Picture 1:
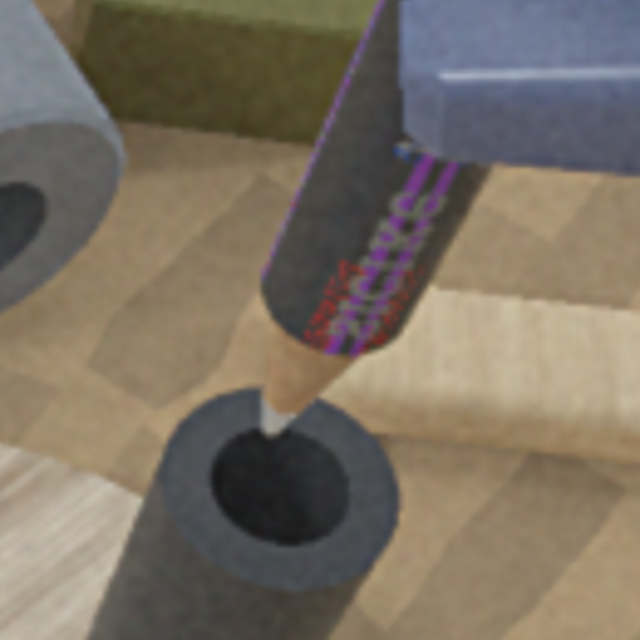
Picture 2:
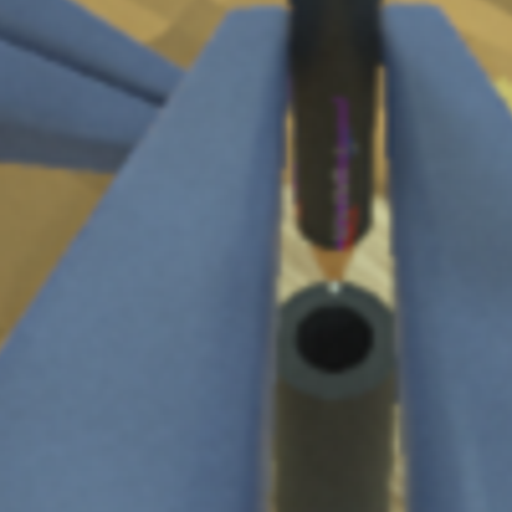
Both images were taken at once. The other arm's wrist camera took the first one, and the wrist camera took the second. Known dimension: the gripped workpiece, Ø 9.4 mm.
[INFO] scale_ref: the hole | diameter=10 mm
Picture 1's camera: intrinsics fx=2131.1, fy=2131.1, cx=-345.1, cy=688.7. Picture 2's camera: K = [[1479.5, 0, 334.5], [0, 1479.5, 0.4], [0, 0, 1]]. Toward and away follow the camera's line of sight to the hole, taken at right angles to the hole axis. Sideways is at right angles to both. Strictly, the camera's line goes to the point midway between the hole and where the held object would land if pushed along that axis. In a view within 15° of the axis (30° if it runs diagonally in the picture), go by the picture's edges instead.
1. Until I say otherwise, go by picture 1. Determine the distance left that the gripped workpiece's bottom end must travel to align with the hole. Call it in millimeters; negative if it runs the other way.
-2
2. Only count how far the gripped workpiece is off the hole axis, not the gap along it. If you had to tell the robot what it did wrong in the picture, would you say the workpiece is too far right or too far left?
I'd say it's too far left.
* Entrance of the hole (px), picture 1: (280, 485)
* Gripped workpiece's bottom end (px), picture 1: (270, 429)
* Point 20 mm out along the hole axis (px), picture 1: (368, 314)
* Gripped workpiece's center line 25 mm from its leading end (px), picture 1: (388, 186)
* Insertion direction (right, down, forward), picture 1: [-0.02, 0.45, 0.89]
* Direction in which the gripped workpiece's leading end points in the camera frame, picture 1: [-0.02, 0.45, 0.89]
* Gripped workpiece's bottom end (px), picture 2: (333, 289)
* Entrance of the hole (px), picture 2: (334, 337)
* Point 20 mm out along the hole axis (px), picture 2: (335, 245)
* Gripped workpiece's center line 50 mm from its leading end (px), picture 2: (335, 7)
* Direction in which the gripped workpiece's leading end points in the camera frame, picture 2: [0.00, 0.70, 0.71]
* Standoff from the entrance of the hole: 7 mm
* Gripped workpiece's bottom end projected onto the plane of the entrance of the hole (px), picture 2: (333, 320)
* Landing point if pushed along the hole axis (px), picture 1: (243, 483)
